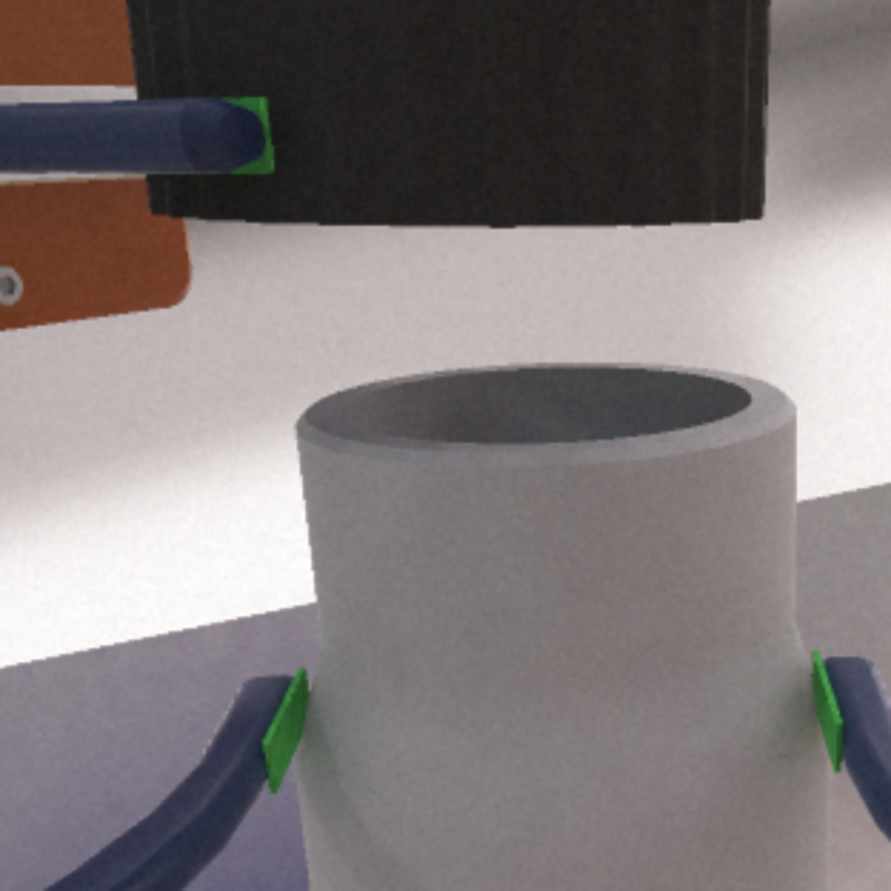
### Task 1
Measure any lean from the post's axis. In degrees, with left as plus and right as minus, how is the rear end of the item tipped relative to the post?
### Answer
-2°
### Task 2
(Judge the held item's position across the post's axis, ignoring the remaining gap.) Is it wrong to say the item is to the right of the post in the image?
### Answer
Yes
